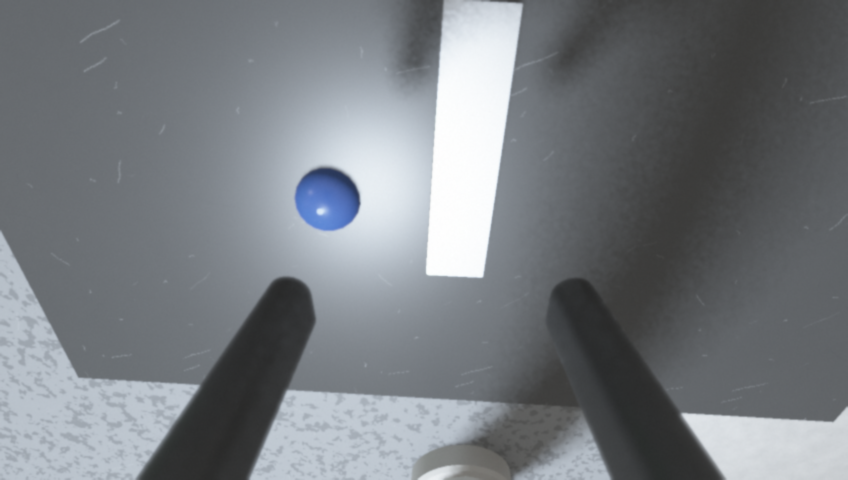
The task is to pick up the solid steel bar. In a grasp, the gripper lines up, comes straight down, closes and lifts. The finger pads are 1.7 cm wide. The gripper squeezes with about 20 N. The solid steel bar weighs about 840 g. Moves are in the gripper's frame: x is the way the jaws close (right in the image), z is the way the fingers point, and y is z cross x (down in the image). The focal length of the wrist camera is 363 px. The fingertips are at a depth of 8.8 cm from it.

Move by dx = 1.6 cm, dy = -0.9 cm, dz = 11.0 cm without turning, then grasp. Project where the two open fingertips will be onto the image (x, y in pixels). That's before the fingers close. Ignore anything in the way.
[407, 154] and [519, 154]

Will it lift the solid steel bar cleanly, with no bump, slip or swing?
Yes.

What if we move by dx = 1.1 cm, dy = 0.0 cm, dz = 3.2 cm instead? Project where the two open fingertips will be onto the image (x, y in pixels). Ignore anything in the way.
[376, 242] and [552, 243]

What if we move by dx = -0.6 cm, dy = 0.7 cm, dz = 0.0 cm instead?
[297, 325] and [519, 326]
